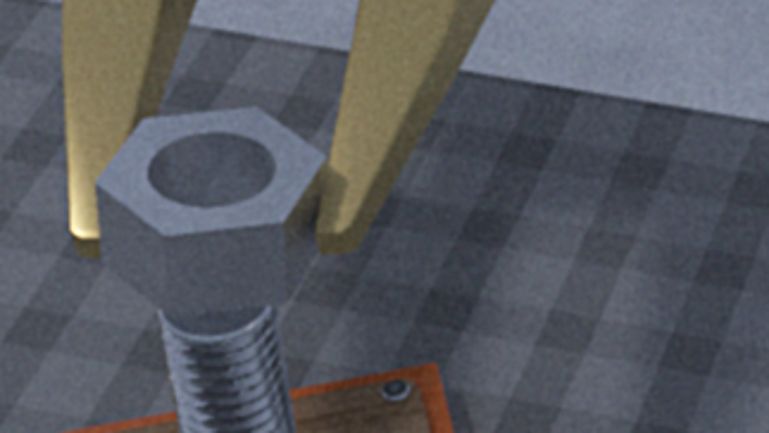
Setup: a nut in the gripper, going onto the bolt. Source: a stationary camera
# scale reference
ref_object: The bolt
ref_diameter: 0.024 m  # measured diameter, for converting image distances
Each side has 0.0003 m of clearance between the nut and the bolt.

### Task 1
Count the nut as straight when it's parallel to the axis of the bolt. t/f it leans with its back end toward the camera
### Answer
false
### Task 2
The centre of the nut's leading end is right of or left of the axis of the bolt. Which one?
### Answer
right
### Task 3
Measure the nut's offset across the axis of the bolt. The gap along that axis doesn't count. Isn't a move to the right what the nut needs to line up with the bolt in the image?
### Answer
No
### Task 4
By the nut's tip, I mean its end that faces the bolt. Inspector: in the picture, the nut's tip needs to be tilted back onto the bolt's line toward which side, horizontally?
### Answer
Right
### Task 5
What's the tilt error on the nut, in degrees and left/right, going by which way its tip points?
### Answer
4.7° left
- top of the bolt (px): (215, 298)
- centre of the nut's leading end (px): (216, 250)
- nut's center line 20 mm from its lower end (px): (212, 170)
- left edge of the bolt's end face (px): (161, 308)
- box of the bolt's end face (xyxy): [160, 262, 270, 336]
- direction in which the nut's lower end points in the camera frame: [-0.09, 0.82, 0.57]
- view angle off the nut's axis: 51.5 deg
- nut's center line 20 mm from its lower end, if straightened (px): (204, 175)
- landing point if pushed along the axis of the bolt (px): (224, 298)
